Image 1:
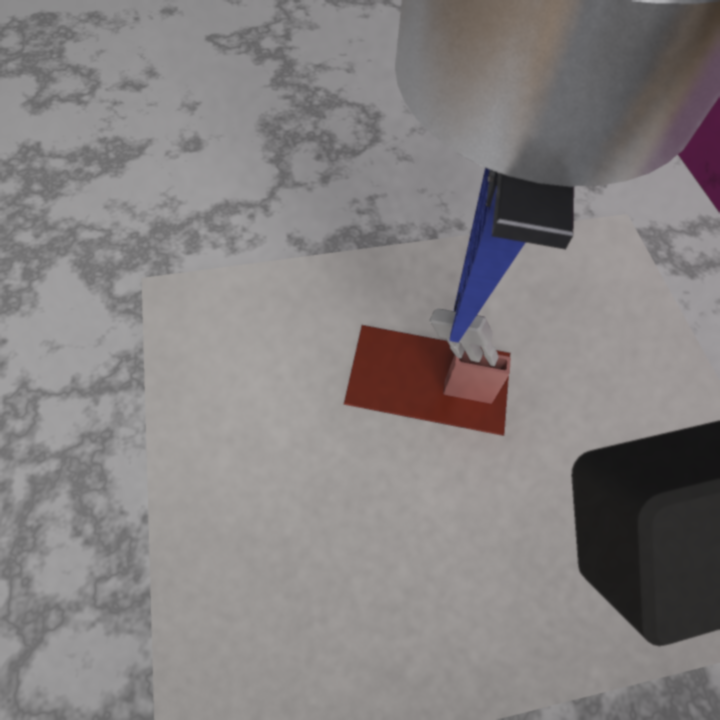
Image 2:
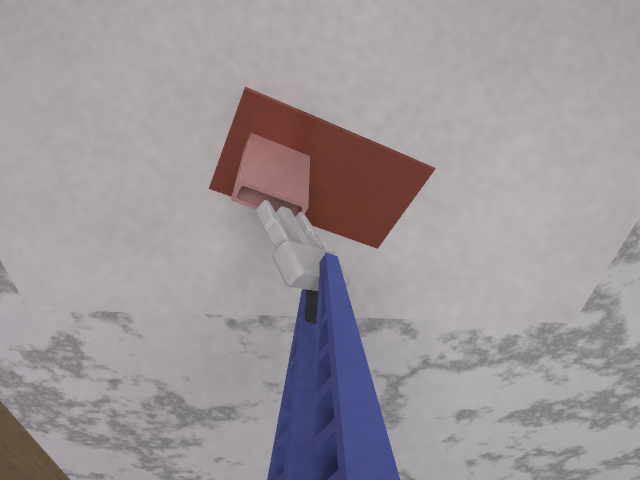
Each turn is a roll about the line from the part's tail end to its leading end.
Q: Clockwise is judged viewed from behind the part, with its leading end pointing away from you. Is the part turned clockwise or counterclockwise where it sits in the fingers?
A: Clockwise
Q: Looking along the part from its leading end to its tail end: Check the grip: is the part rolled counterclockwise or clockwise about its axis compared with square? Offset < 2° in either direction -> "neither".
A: Counterclockwise
